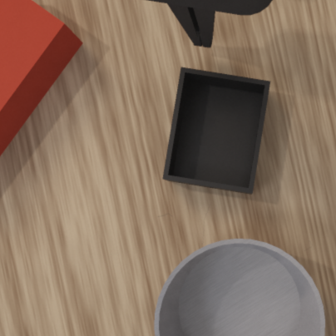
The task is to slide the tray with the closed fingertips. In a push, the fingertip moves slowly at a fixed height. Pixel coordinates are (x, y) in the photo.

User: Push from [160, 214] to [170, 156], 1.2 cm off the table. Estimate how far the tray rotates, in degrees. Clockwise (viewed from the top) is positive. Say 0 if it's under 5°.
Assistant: 14
